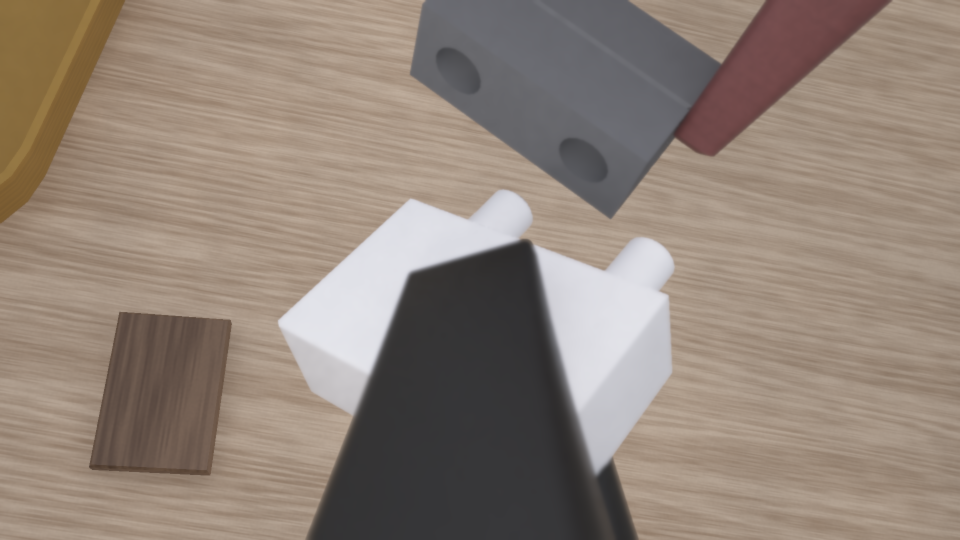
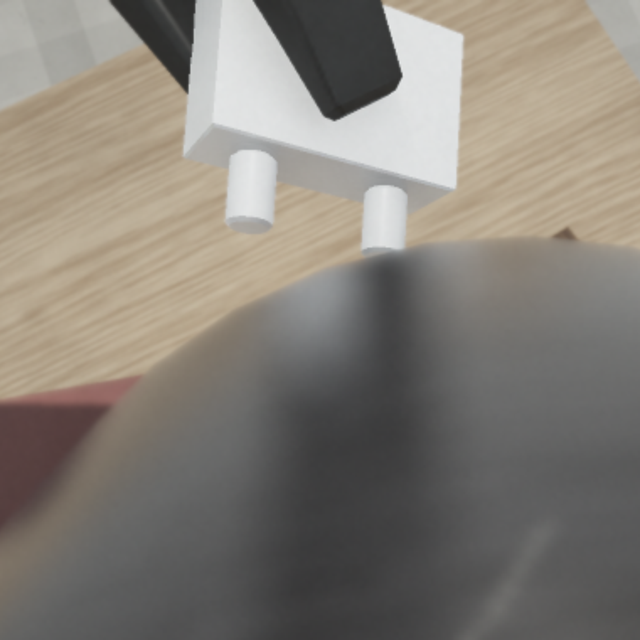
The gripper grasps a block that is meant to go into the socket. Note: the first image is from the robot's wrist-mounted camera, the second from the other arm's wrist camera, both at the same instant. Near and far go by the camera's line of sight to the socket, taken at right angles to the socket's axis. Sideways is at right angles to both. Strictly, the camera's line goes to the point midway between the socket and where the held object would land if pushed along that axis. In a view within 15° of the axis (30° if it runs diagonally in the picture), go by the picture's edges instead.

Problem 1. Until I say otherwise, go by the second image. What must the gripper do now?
Swing the block's back end 2 degrees left and 3 degrees away from the camera, pivoting on its leading end. Roll it 28 degrees clockwise, as seen from its back end. Shift the block 17 mm right and 1 mm toward the camera. Then slide it straight in.
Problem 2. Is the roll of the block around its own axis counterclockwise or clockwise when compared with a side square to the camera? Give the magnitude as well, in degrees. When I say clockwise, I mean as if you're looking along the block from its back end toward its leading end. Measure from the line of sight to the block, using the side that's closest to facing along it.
Counterclockwise, 24 degrees
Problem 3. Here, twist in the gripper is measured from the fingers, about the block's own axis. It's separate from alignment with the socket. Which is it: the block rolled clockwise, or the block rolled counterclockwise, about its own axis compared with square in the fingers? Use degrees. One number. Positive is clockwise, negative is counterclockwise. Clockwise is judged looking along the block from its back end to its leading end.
9
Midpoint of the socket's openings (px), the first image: (519, 115)
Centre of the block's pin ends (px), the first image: (580, 230)
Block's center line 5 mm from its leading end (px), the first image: (561, 251)
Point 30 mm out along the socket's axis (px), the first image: (393, 251)
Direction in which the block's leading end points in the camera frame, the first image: [0.60, -0.63, 0.50]
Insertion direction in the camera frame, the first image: [0.58, -0.68, 0.45]
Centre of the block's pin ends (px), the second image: (318, 243)
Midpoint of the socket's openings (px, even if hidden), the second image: (430, 300)
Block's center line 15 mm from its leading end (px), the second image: (324, 151)
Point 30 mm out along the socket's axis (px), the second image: (431, 119)
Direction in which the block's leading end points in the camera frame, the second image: [-0.05, 0.99, -0.11]
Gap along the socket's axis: 9 mm
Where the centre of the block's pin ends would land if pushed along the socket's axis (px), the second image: (316, 300)
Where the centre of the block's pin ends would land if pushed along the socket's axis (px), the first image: (614, 187)
